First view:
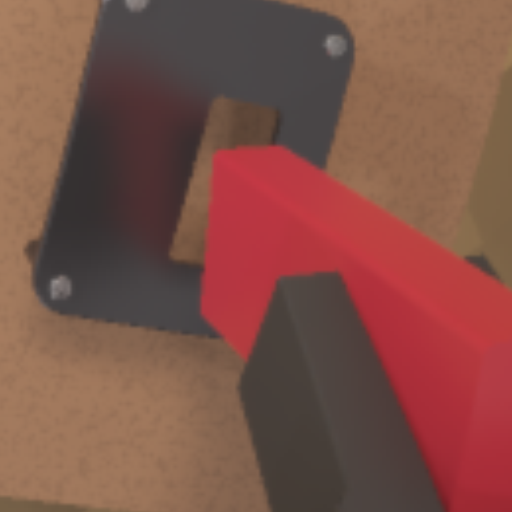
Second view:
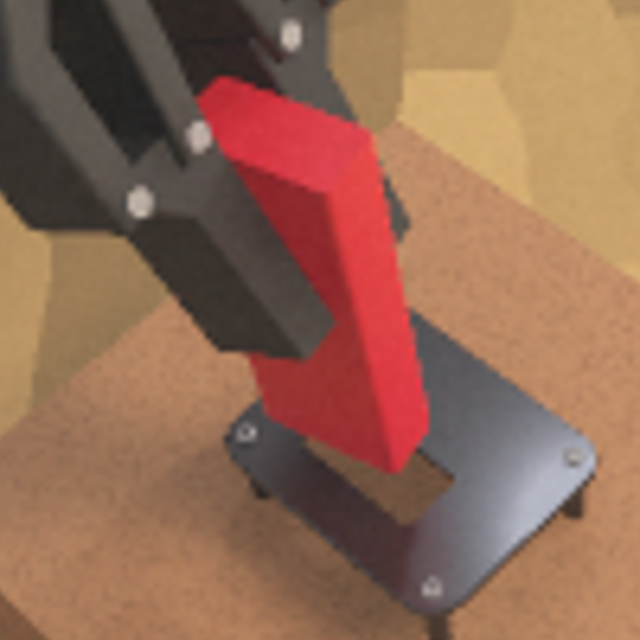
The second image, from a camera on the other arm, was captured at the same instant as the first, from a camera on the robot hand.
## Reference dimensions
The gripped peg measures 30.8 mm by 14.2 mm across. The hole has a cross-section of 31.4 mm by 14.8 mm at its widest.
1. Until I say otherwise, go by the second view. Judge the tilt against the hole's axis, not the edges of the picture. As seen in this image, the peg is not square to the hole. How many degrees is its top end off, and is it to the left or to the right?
2 degrees, to the left

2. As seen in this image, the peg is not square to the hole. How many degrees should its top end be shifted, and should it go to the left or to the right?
2 degrees, to the right

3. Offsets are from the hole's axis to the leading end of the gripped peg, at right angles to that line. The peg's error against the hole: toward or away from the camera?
Away

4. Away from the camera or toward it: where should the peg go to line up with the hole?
Toward it

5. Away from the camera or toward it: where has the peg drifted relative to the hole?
Away from it

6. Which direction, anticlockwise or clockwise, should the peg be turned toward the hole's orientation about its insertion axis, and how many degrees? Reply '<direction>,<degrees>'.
clockwise,13

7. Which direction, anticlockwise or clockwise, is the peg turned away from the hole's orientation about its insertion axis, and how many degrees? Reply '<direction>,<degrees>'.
anticlockwise,13

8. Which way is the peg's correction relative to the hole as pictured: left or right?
Right

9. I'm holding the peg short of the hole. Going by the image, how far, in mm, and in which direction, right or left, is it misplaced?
4 mm, left

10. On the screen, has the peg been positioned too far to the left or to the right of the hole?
It has been positioned too far to the left.
